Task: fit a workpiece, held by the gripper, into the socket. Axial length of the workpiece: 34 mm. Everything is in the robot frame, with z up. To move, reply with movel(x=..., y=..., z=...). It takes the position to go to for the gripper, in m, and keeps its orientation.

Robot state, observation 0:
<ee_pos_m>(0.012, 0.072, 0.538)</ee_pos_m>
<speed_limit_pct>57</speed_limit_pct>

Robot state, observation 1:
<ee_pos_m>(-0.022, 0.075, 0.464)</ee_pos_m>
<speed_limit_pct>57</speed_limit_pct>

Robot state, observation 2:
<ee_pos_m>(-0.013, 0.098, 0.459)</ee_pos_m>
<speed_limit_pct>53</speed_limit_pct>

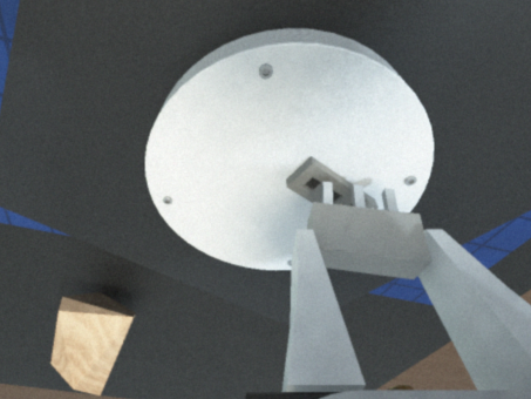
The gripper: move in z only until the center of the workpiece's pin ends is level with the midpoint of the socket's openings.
movel(x=-0.013, y=0.098, z=0.456)
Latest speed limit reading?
53%
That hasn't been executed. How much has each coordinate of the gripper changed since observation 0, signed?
(-0.025, 0.026, -0.079)
